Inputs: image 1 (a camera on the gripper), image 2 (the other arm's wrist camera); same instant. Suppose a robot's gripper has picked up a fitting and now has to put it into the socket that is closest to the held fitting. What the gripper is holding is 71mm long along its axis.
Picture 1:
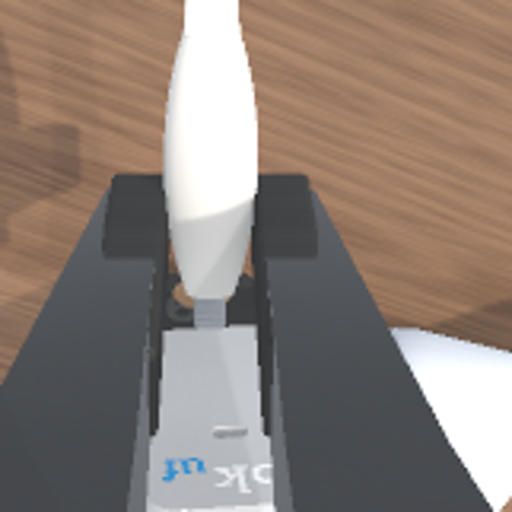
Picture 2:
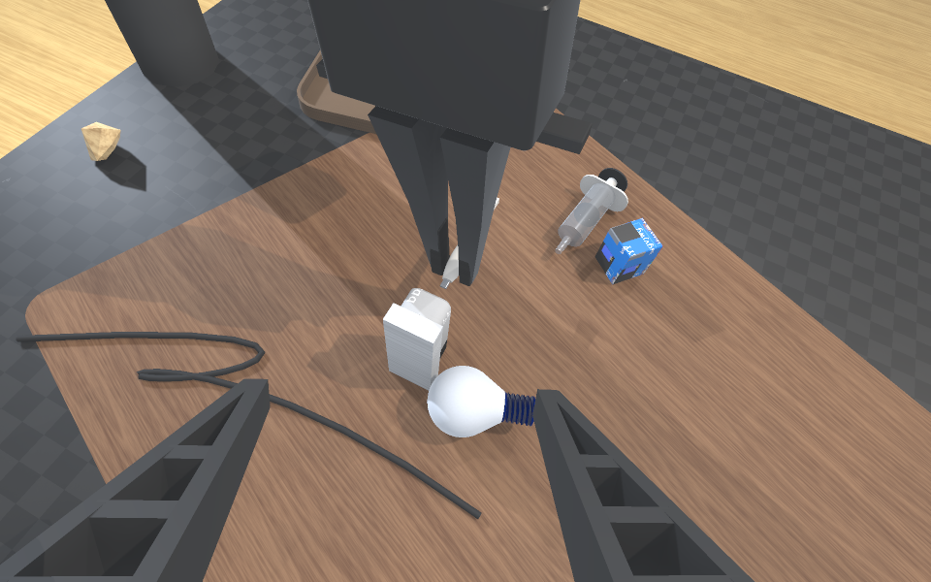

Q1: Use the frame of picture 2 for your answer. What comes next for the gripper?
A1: Twist the fitting 5° anticlockwise, as seen from its rear end. Move the fitting 1.8 mm to the right and 3.0 mm nearer to the camera. Then slide it straight in.

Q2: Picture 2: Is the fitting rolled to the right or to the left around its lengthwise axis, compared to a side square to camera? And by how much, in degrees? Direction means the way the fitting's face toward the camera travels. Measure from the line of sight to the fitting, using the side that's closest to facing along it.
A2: Can't tell exactly from this view: somewhere between 39° left and 25° right. A closer look or another angle would help.

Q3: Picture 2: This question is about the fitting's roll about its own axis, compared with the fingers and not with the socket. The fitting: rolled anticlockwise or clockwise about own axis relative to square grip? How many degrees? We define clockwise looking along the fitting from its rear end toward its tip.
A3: Can't tell exactly from this view: somewhere between 6° clockwise and 31° anticlockwise. I'd look again from closer, or from another side.
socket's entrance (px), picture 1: (229, 431)
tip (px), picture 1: (209, 325)
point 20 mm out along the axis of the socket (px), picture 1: (231, 303)
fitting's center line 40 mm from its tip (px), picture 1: (211, 31)
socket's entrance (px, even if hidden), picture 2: (434, 308)
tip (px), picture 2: (442, 287)
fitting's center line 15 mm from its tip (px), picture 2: (454, 266)
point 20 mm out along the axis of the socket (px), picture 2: (450, 280)
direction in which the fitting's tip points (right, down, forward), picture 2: [-0.43, 0.78, -0.46]
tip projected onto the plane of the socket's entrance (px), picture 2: (430, 309)
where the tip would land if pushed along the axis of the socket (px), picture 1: (209, 421)

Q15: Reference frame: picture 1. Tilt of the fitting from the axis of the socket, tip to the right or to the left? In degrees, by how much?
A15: 0°
